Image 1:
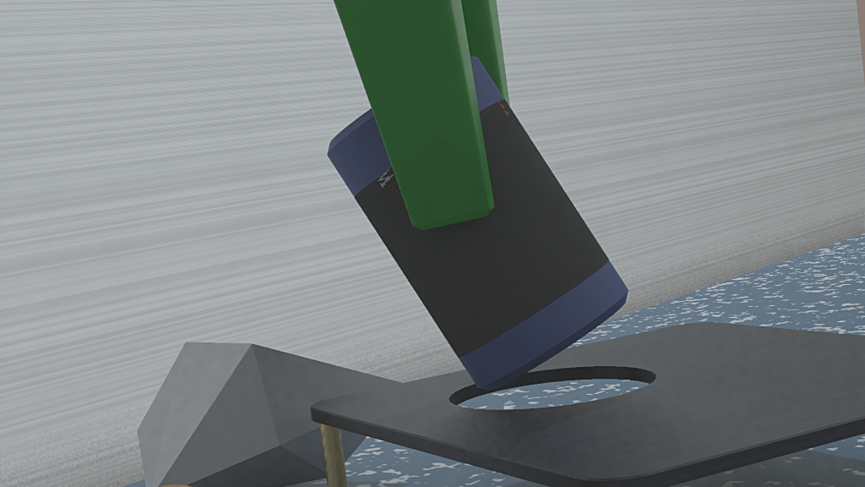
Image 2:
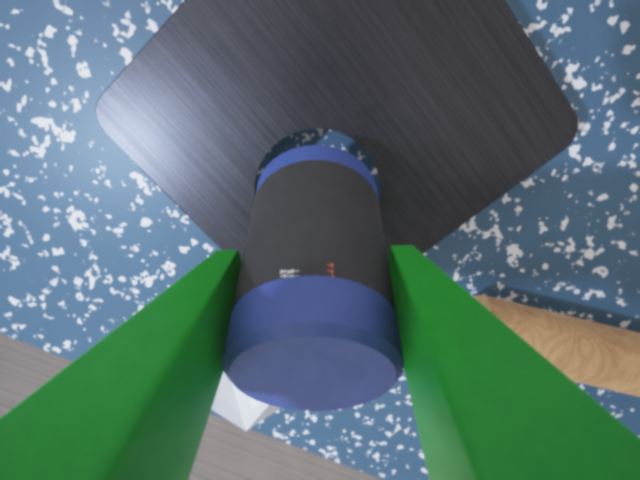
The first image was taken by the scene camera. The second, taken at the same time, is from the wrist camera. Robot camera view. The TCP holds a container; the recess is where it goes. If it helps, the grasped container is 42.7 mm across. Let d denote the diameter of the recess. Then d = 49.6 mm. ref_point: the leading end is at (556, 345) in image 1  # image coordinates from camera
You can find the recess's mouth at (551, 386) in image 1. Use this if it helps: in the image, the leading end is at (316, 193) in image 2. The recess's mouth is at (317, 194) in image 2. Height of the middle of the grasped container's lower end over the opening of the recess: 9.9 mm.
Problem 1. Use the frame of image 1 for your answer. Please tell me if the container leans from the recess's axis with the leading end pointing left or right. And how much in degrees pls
Right, 26°

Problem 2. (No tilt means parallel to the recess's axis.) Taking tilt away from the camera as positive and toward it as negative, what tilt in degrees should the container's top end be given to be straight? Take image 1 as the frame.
-3°

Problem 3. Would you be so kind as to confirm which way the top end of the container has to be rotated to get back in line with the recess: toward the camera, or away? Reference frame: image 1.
Toward

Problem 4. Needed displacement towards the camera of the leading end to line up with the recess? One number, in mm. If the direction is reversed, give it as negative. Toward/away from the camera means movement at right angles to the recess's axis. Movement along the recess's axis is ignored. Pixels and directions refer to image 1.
-0.6

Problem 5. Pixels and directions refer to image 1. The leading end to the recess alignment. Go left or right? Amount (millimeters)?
Left, 2.3 mm

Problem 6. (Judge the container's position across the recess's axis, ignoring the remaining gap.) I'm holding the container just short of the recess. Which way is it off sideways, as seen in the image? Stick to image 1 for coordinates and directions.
Right.
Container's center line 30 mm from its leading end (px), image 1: (488, 239)
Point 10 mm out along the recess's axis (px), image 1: (547, 345)
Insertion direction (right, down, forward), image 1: [0.12, 0.99, 0.08]
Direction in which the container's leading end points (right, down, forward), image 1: [0.54, 0.84, -0.01]
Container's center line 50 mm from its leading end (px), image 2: (314, 309)
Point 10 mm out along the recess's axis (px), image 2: (316, 200)
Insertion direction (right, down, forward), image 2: [0.03, -0.32, 0.95]
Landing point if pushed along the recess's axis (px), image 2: (317, 188)
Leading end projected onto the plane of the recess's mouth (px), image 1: (561, 386)
